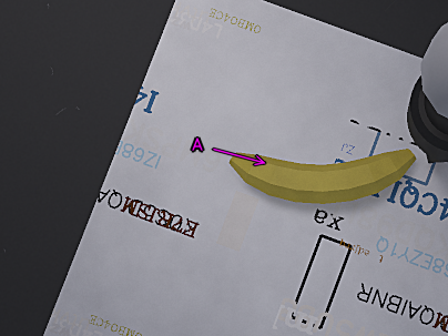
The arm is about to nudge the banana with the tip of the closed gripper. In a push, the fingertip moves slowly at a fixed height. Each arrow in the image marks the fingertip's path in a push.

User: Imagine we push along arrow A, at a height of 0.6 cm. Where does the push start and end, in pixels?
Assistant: From (213, 149) to (264, 162)

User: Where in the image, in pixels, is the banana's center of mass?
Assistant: (322, 177)

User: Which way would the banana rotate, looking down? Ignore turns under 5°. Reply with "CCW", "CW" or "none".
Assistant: none
